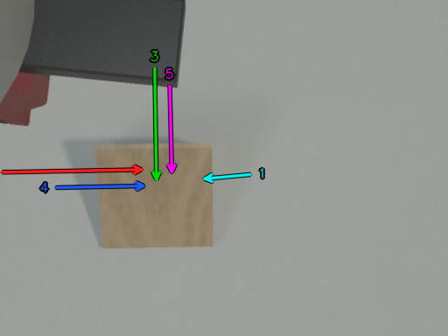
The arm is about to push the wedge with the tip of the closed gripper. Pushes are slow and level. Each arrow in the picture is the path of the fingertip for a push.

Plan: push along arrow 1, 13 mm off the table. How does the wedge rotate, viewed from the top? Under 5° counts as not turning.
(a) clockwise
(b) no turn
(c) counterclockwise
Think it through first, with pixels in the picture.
The push goes from (250, 174) to (204, 178).
In the picture, it goes mostly left.
The center of mass is at (156, 184).
The push's line passes through the center of mass.
Pushing left, through the center of mass, slides it with almost no turn.
Answer: b
